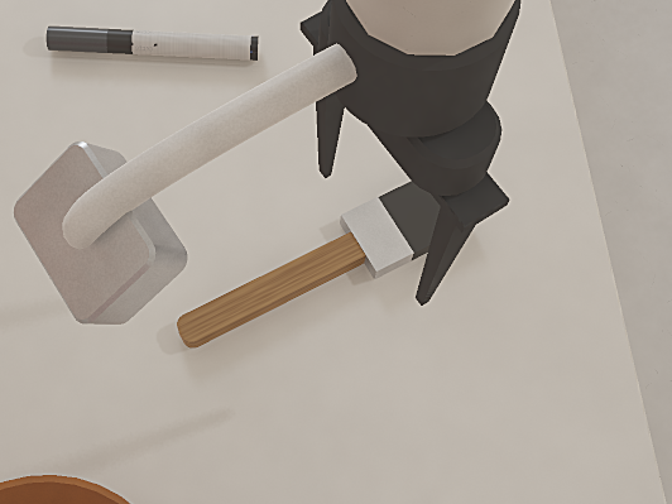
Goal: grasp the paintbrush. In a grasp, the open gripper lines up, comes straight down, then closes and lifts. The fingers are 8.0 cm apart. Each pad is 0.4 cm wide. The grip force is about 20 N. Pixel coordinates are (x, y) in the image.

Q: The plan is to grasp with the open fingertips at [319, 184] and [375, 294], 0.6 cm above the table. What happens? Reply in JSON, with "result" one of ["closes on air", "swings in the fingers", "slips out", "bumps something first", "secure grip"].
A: {"result": "secure grip"}
